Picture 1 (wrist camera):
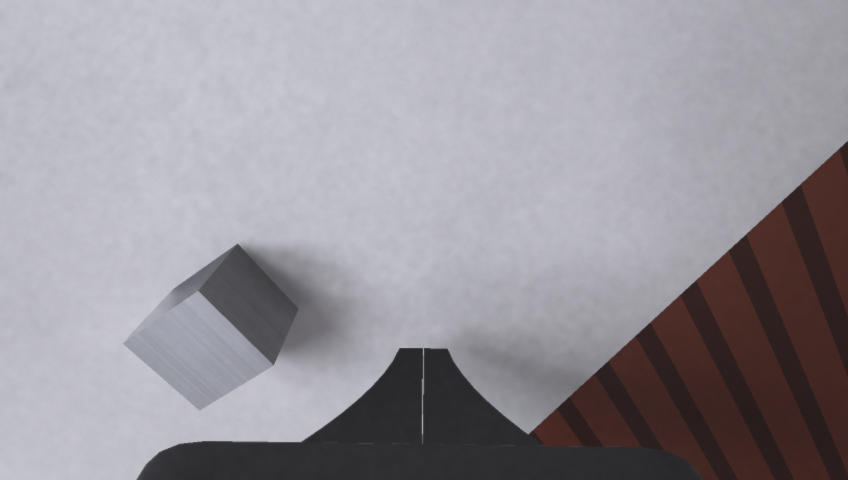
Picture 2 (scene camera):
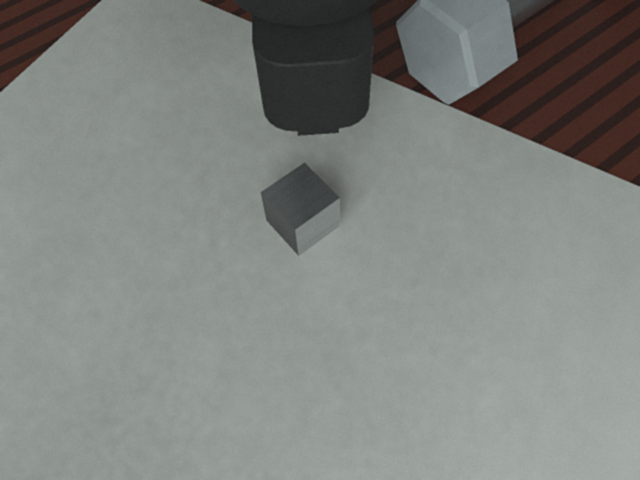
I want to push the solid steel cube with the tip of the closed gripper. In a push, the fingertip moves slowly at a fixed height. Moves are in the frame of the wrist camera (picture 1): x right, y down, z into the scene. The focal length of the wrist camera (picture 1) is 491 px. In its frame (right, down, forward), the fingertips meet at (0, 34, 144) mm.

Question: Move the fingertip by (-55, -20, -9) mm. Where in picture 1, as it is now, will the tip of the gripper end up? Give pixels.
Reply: (224, 290)

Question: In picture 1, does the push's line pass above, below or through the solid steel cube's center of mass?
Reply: Above it

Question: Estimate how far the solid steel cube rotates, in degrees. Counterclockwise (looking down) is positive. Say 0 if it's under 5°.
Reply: 29

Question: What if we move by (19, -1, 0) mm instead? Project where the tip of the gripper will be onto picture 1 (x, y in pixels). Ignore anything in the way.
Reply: (486, 352)
